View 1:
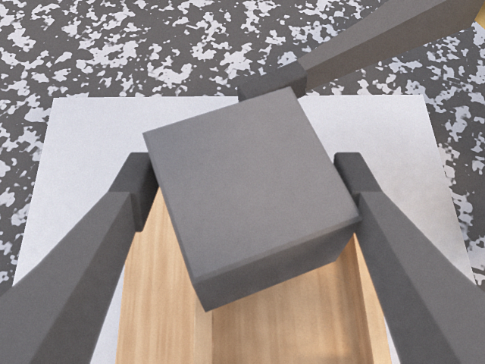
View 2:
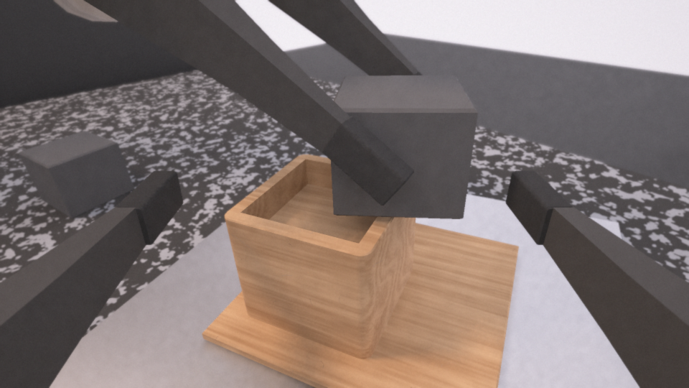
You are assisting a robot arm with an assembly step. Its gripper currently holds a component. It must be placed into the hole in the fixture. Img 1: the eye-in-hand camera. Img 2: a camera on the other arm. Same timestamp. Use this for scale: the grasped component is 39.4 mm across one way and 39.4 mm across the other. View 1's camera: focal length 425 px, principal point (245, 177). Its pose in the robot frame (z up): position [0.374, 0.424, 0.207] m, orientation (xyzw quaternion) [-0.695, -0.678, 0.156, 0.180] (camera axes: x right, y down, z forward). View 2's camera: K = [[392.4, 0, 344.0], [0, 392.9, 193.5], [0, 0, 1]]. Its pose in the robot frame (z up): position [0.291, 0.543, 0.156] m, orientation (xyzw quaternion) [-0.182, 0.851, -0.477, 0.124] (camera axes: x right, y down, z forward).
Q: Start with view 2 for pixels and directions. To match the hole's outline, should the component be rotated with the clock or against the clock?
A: with

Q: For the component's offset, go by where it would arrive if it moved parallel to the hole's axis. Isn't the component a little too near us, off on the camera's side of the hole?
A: No

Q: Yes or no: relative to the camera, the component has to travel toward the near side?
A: Yes

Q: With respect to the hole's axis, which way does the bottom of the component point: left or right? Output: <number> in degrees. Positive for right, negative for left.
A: 0

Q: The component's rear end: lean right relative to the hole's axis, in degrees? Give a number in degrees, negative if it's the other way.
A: 0

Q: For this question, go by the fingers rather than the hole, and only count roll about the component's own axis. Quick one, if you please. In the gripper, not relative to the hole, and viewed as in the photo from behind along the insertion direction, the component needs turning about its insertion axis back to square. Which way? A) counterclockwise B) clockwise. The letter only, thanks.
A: B

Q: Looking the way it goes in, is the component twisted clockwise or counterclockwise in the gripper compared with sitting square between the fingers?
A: It's twisted counterclockwise in the gripper.

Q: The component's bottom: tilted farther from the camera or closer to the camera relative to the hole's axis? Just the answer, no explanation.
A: closer

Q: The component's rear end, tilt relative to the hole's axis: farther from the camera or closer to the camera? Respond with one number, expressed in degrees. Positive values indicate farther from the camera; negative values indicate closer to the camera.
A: 2

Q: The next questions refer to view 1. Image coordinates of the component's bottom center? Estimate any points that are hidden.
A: (246, 225)

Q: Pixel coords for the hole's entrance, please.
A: (288, 298)

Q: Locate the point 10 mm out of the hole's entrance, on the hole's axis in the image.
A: (292, 290)

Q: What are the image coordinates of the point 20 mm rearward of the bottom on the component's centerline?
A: (246, 198)

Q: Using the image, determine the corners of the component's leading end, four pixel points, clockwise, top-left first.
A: (168, 193), (279, 155), (330, 260), (207, 308)

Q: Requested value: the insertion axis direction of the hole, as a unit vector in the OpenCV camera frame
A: [-0.03, 0.46, 0.89]

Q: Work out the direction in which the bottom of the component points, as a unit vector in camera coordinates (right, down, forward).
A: [0.00, 0.46, 0.89]

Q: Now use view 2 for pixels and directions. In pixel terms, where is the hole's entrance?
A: (327, 193)

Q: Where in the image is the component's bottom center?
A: (396, 188)

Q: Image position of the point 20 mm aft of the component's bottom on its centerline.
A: (398, 134)

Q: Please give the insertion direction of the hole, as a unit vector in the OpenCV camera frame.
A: [0.04, 0.86, 0.51]

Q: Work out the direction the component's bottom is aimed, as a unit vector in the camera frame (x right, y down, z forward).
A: [0.03, 0.87, 0.49]

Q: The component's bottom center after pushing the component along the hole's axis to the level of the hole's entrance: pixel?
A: (396, 190)

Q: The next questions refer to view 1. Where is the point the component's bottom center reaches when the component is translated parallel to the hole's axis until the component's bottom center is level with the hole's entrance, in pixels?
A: (246, 226)

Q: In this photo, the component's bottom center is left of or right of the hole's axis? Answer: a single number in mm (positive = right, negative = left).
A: -16.8

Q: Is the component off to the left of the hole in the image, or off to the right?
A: It's off to the left.
